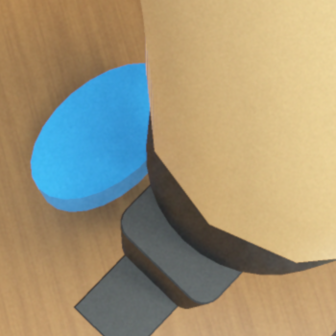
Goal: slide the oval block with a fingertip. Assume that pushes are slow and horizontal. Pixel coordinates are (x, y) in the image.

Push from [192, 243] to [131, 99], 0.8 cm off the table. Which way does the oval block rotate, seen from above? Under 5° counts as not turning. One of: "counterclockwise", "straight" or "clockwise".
counterclockwise
